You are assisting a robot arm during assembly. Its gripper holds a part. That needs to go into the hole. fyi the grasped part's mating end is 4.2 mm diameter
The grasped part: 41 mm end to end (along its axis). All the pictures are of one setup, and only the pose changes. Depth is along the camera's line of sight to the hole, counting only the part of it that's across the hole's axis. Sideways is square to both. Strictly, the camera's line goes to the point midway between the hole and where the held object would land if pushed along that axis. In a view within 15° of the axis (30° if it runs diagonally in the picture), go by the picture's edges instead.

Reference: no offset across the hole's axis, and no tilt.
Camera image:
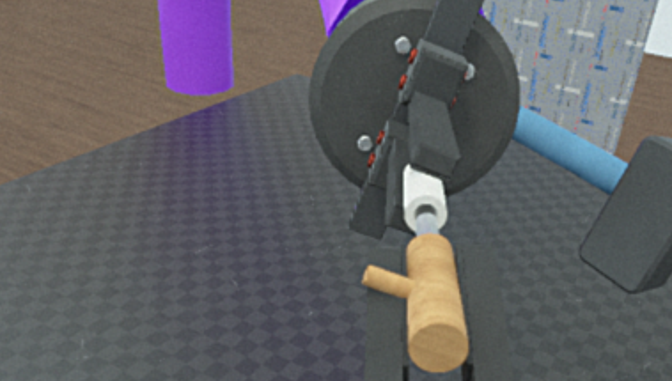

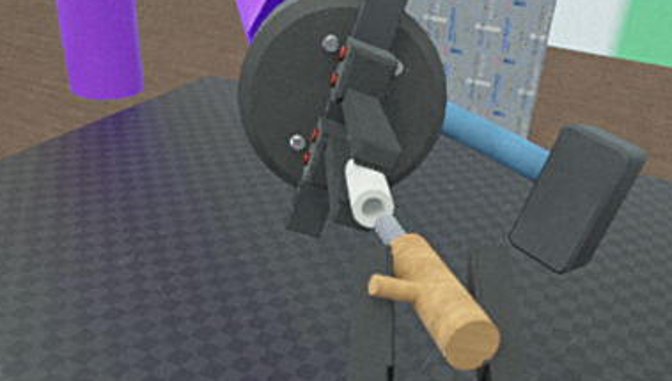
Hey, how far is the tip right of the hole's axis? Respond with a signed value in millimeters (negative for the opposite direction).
+1.3

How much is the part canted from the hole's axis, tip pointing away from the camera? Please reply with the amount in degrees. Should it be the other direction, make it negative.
-3
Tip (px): (383, 222)
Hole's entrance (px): (373, 208)

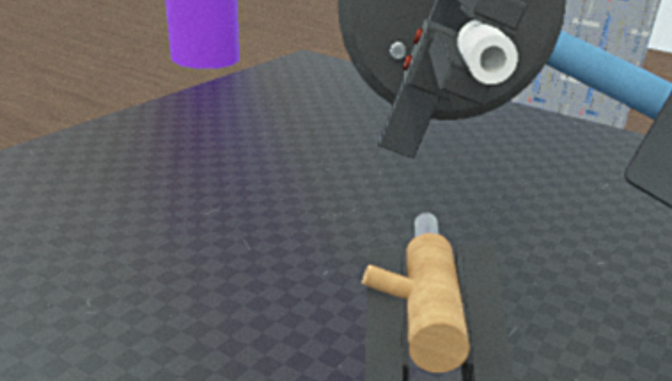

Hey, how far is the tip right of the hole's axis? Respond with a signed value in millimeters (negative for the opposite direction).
-19.9

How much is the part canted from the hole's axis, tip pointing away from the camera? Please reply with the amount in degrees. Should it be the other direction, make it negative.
0

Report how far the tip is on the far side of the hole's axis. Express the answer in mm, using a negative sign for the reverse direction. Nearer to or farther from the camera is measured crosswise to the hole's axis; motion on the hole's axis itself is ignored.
+25.5
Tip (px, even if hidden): (425, 221)
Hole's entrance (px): (493, 59)

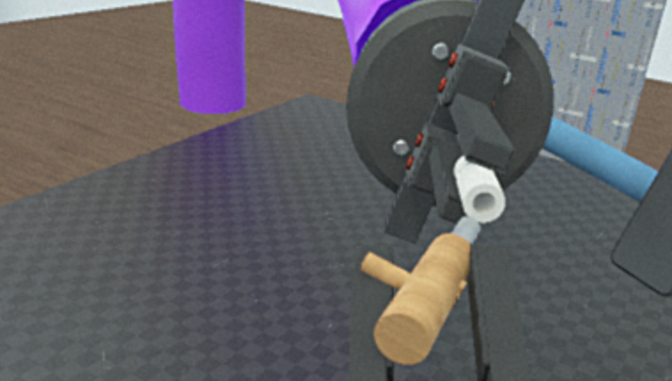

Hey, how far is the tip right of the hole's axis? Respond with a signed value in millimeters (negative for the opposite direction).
-4.0

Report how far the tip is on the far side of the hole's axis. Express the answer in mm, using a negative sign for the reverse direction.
+0.4
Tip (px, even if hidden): (469, 225)
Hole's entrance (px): (484, 203)

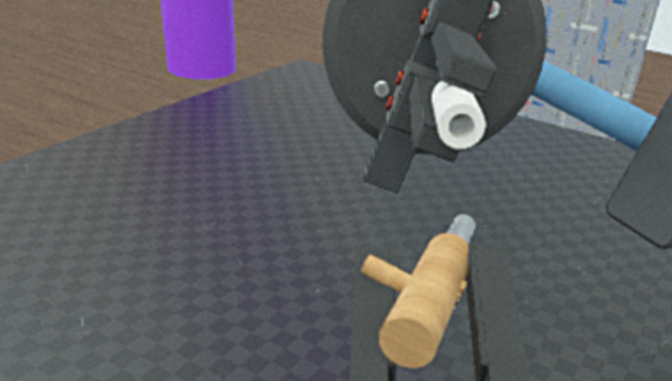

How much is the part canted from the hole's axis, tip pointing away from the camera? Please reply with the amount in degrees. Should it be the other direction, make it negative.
+5

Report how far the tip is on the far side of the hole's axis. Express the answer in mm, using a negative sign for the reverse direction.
+18.6
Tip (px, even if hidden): (464, 223)
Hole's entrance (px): (461, 126)

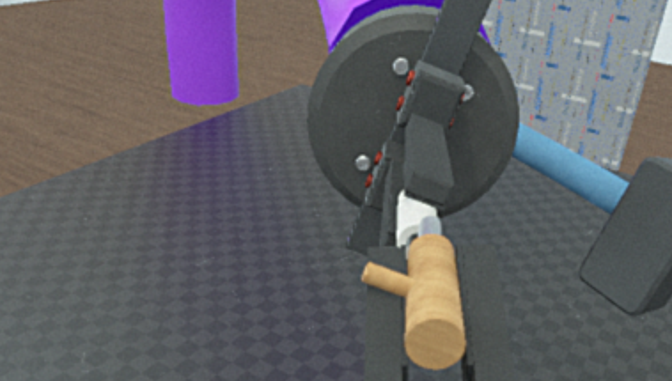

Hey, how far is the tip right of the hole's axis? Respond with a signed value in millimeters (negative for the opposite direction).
+2.5

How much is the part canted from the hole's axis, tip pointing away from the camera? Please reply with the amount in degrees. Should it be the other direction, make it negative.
+1

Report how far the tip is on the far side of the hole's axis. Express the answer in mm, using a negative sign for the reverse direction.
-4.2
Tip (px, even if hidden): (429, 224)
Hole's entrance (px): (418, 243)

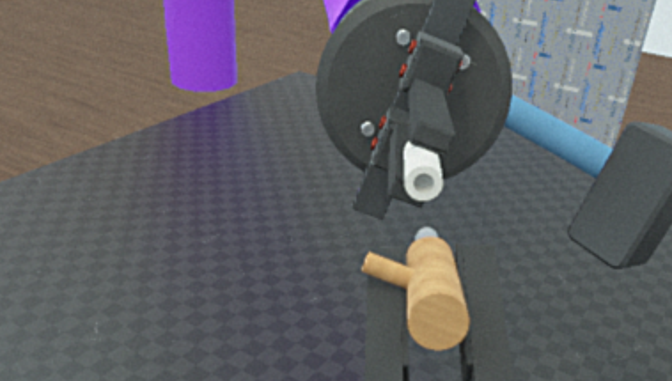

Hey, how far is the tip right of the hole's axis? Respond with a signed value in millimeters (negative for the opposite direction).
-0.5

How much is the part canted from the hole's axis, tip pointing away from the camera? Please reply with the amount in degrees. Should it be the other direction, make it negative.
+10

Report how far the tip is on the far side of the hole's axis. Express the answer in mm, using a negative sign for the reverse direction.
+3.3
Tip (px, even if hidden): (426, 237)
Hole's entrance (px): (423, 183)

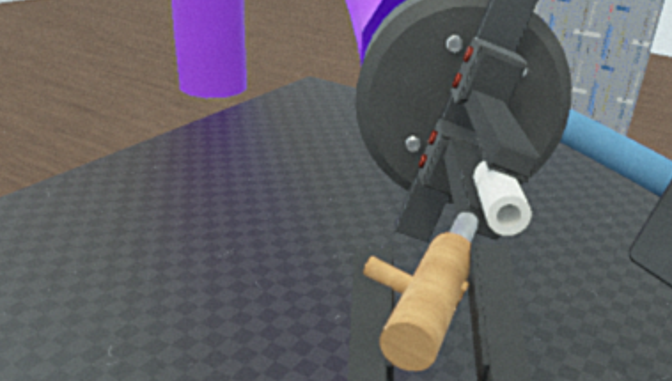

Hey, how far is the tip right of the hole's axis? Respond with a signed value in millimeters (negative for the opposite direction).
-7.8
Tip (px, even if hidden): (467, 220)
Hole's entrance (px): (509, 215)
